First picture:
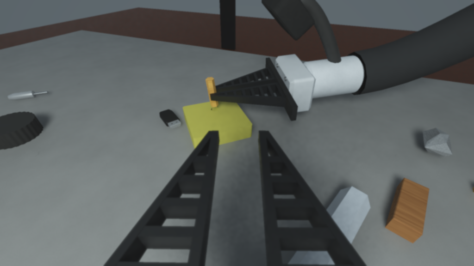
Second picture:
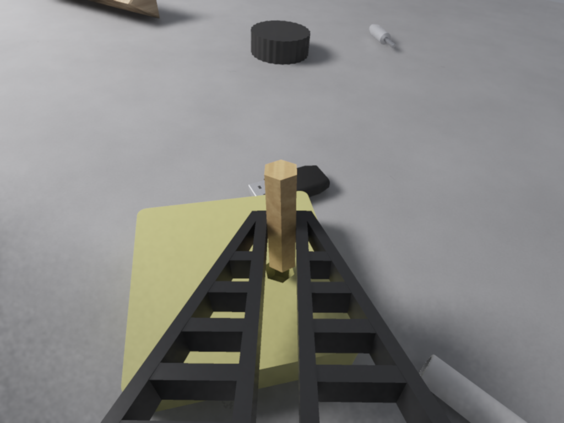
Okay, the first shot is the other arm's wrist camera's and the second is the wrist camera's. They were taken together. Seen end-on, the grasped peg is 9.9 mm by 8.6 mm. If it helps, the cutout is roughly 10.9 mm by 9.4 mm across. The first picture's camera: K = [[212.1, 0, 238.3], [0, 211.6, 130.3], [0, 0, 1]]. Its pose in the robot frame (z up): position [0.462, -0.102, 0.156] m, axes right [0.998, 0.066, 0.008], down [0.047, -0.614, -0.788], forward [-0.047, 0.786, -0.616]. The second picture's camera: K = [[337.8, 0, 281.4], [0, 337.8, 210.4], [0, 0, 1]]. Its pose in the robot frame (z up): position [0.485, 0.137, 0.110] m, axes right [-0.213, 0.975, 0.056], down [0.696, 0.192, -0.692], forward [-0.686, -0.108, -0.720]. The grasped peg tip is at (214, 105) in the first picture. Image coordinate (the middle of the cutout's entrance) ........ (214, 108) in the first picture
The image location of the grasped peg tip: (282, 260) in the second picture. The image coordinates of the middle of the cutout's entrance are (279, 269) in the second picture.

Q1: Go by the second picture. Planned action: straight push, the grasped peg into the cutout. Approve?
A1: No. Tilt the grasped peg's tail end 4° right and 5° towards the camera, pivoting on its tip. Turn it 14° counterclockwise, as seen from its tail end. Shift the grasped peg 0.8 mm left. Then slide it straight in.
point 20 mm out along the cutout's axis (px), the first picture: (213, 95)
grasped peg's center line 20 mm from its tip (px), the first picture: (212, 91)
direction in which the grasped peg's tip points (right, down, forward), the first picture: [0.08, 0.73, 0.68]
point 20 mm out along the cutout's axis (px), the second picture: (282, 232)
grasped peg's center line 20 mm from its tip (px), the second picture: (281, 216)
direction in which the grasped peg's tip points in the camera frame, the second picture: [0.01, 0.76, 0.65]
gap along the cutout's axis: 5.3 mm
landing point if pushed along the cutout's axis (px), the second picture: (281, 269)
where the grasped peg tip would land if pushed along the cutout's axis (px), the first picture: (214, 108)
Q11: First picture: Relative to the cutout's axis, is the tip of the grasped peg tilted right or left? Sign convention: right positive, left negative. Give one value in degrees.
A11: 5
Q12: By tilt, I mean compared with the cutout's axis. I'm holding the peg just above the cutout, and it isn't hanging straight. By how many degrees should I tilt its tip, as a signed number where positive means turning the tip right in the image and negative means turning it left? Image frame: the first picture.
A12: -5°
